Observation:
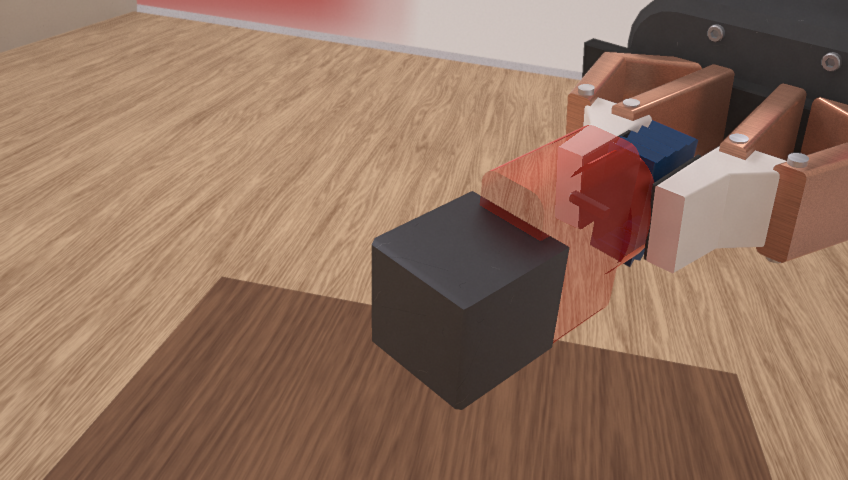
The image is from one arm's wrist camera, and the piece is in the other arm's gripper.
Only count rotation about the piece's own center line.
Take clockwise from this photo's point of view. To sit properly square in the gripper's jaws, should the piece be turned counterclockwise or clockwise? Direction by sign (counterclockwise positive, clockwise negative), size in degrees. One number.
4

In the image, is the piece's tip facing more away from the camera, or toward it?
Toward

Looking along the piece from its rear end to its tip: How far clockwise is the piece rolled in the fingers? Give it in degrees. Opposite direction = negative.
-4
